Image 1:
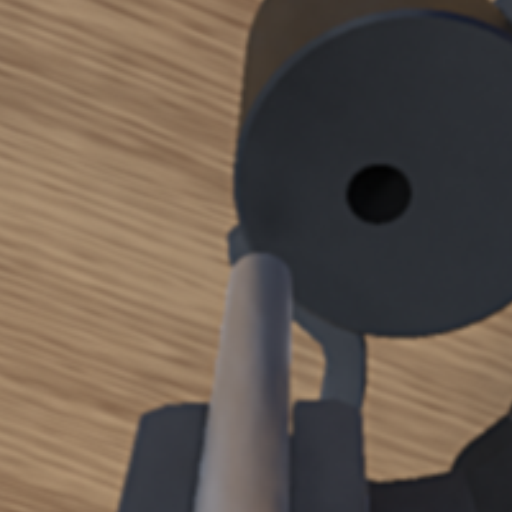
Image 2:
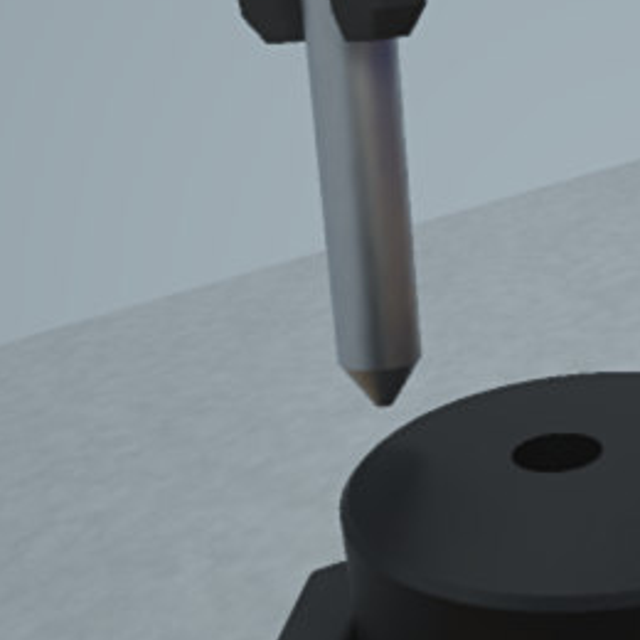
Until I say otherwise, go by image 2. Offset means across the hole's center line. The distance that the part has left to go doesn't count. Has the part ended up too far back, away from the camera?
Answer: Yes
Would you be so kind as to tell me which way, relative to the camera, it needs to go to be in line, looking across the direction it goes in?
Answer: Toward the camera
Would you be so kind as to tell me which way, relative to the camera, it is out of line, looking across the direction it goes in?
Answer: Away from the camera
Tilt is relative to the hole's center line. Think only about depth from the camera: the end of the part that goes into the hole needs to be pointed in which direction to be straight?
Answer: Away from the camera
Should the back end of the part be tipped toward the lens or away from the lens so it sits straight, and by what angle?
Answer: Toward the lens, 3°
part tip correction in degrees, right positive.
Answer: 2
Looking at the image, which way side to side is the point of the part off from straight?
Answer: Left
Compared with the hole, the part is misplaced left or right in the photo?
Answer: Left
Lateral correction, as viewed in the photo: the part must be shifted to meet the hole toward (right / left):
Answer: Right
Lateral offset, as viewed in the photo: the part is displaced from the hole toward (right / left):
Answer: Left
